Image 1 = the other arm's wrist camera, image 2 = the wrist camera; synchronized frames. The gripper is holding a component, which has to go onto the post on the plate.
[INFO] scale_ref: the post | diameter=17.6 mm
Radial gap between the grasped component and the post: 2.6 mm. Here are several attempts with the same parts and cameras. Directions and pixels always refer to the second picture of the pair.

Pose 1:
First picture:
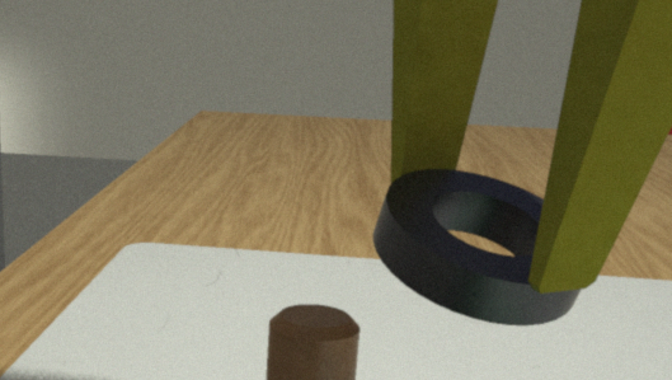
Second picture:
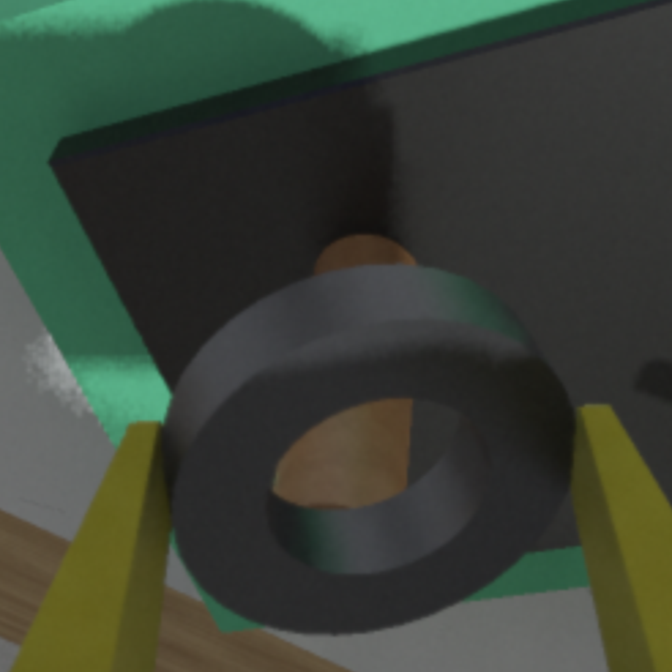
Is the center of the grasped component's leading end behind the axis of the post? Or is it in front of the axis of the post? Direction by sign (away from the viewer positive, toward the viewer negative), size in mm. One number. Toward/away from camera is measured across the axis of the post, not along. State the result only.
-32.7
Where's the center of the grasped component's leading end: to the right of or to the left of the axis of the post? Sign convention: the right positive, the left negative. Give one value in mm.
0.9
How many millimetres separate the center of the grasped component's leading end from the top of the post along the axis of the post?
9.4 mm

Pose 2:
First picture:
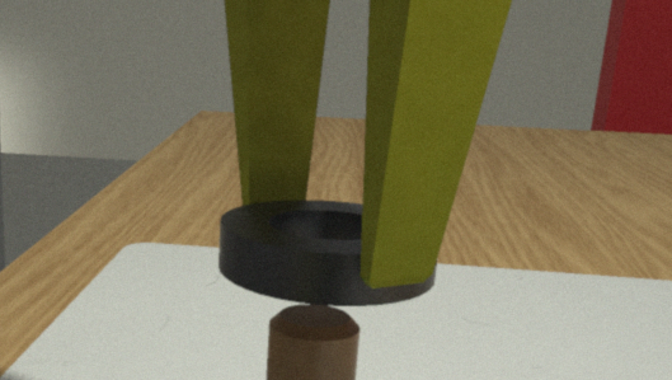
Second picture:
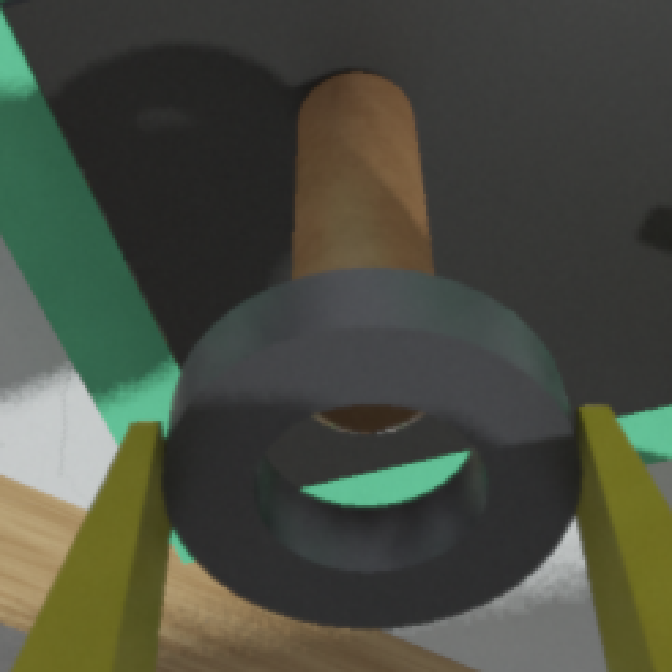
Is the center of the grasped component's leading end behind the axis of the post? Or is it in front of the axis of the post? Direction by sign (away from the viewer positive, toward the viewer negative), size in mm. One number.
-1.8
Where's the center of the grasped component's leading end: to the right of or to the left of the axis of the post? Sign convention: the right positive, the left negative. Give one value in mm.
-0.4
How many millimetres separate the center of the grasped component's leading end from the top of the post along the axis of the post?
8.5 mm
